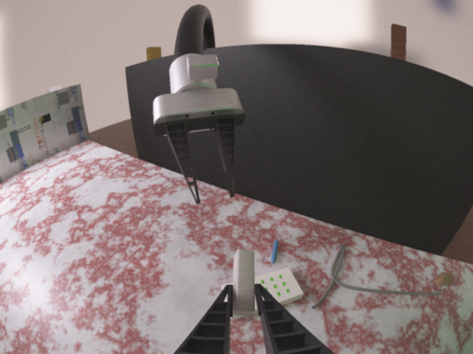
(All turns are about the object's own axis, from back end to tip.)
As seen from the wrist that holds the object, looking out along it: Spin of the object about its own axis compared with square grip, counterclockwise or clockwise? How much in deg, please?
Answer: clockwise, 15°
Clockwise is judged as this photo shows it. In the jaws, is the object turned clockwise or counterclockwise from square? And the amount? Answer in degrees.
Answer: clockwise, 15°
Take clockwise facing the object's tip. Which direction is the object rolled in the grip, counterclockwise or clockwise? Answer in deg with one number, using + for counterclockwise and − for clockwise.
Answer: 15
